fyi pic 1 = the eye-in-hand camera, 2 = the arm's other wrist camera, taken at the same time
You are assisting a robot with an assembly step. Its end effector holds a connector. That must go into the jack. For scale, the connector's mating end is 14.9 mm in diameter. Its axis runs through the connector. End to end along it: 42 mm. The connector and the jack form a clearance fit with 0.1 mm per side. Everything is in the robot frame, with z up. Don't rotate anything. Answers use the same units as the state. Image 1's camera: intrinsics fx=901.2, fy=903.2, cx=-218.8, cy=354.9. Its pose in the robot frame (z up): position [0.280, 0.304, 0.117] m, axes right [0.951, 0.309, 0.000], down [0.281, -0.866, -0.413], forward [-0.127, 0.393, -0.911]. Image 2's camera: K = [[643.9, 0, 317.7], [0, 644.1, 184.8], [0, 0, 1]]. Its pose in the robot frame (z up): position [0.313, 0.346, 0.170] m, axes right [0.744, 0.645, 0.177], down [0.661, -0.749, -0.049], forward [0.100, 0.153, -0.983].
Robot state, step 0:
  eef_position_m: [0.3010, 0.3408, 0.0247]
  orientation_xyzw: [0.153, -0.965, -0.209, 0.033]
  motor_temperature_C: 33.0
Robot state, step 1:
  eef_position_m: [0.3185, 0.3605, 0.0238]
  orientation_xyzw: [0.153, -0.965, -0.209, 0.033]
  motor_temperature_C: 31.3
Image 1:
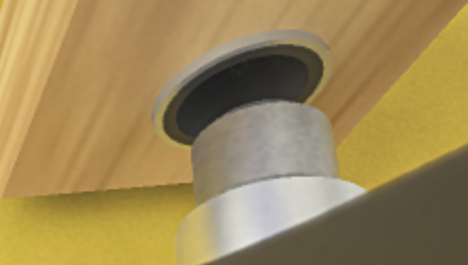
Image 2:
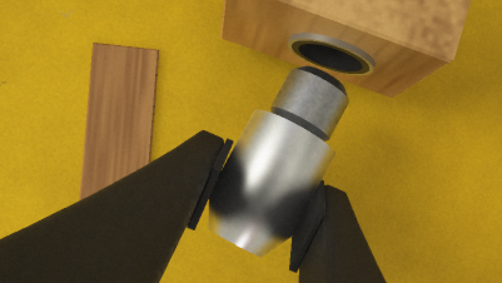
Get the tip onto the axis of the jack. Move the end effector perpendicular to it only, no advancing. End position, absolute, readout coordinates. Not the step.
[0.3186, 0.3605, 0.0229]
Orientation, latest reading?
[0.153, -0.965, -0.209, 0.033]
